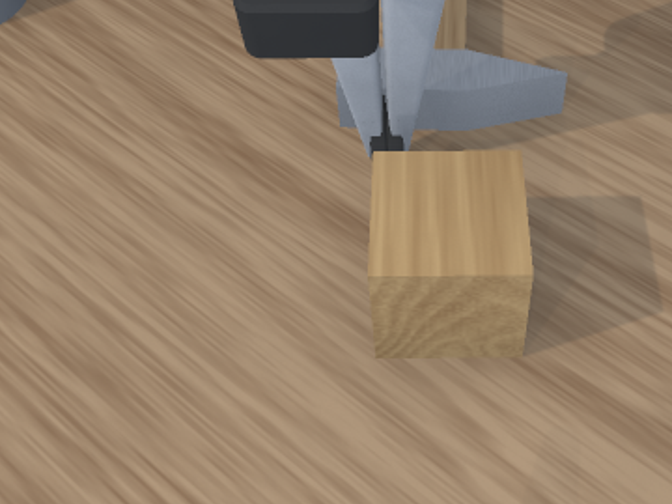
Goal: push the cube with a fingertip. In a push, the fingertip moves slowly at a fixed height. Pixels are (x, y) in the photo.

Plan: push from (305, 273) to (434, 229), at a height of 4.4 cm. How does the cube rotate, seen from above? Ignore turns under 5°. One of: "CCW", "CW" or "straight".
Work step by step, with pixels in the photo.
In the photo, it goes mostly right.
The center of mass is at (448, 255). Projected to the push's height, it's at (448, 227).
The push's line passes through the center of mass.
Pushing right, through the center of mass, slides it with almost no turn.
Answer: straight
